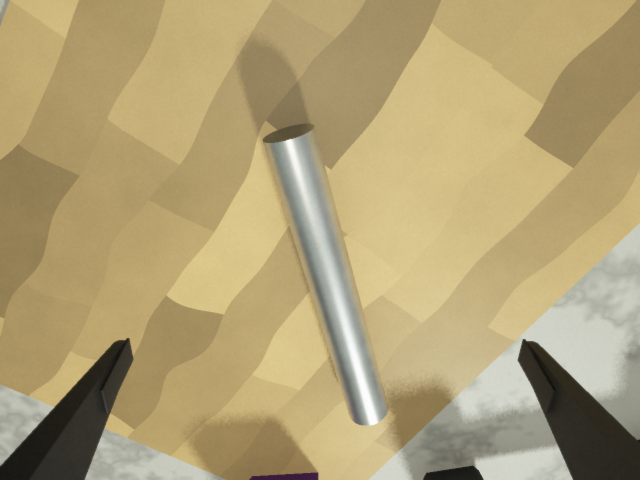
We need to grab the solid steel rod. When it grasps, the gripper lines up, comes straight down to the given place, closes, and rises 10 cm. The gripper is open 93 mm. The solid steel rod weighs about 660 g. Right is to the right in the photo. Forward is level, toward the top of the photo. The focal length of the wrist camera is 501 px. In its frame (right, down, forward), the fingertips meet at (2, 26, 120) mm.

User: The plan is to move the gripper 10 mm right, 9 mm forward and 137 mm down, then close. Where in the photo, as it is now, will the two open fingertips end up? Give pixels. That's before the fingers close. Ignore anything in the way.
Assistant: (242, 147) and (438, 149)

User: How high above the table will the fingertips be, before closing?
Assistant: 8 mm

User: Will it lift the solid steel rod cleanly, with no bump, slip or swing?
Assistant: No.

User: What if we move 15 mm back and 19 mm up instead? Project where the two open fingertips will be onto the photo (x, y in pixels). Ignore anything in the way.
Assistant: (115, 459) and (539, 458)

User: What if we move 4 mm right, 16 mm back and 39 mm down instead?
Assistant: (191, 309) and (480, 310)

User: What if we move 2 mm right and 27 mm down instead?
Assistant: (170, 287) and (493, 289)

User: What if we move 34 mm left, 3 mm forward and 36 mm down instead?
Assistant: (54, 262) and (365, 263)

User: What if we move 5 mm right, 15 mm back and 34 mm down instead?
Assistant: (192, 315) and (488, 316)
